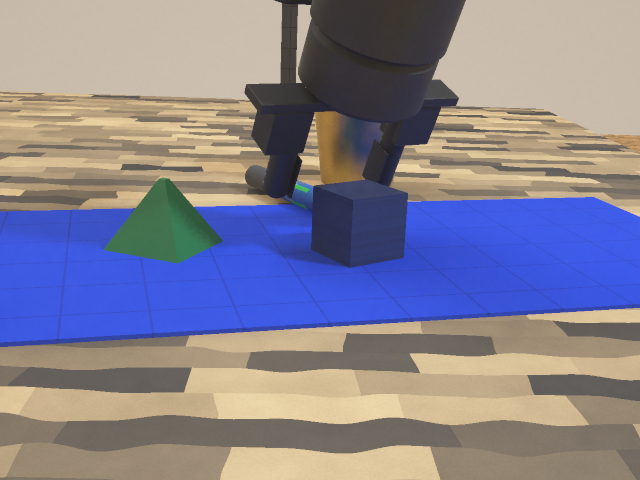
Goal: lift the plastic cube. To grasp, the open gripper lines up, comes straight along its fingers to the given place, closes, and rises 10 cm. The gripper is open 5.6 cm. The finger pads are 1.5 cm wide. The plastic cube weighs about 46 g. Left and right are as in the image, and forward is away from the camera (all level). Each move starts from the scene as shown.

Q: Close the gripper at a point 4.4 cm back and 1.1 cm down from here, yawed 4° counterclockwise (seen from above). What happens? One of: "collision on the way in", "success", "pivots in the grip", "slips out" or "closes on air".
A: collision on the way in

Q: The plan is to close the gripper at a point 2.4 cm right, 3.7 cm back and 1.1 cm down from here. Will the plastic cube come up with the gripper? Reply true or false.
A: true

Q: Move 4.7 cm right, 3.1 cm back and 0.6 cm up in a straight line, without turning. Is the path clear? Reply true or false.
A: false

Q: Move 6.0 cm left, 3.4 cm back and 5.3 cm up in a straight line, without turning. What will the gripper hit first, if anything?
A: Nothing

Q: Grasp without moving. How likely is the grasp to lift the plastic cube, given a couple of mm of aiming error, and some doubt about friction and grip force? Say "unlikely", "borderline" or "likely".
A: unlikely

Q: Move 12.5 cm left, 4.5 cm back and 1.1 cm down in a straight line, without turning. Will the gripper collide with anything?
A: Yes.

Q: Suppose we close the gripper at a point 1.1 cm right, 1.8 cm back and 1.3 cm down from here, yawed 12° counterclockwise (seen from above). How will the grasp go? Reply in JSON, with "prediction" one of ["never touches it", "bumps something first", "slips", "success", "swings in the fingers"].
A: {"prediction": "success"}

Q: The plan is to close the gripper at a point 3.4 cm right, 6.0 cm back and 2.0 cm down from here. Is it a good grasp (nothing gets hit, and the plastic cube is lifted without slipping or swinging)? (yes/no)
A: no

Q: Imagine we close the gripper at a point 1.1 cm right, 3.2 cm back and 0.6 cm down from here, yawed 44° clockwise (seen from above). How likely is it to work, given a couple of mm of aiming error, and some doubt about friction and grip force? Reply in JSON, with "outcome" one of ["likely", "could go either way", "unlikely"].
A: {"outcome": "unlikely"}

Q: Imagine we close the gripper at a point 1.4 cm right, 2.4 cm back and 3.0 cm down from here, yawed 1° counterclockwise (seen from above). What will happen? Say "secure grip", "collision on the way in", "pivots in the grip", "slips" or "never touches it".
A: collision on the way in
